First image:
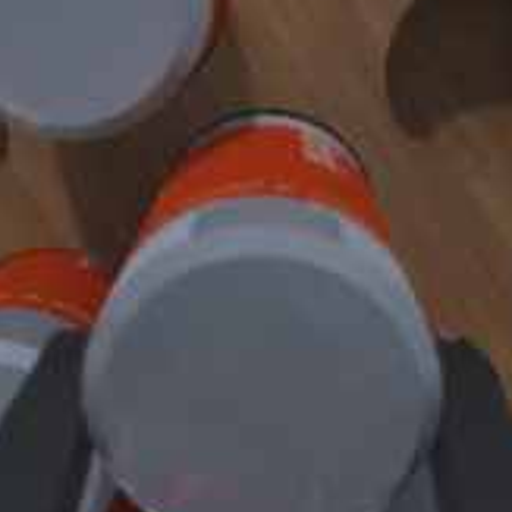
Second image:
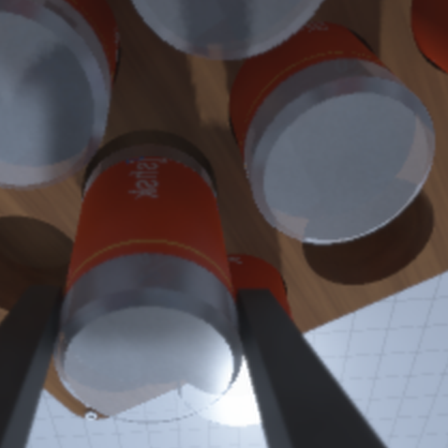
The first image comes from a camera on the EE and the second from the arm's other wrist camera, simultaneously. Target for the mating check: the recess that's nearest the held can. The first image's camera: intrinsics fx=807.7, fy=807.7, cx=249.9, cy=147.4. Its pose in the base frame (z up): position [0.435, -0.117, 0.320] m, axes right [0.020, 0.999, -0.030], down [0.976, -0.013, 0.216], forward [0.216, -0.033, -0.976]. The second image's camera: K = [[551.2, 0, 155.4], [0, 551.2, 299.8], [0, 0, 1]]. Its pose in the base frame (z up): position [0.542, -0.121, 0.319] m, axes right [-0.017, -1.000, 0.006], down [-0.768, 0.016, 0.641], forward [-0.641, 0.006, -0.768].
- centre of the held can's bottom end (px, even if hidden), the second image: x=149, y=202
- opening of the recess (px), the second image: x=149, y=195
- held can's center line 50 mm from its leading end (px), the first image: x=261, y=370
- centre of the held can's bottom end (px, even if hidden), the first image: x=266, y=214
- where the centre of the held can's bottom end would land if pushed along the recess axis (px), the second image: x=149, y=197
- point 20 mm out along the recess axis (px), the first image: x=265, y=257
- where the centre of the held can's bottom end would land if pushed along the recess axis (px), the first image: x=266, y=210
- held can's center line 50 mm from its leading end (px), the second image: x=148, y=342
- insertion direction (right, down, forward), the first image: [0.03, -0.22, 0.98]
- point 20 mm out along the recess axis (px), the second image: x=149, y=239
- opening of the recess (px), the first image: x=267, y=214

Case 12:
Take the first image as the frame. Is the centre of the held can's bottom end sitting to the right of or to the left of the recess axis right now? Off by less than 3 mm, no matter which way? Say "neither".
neither
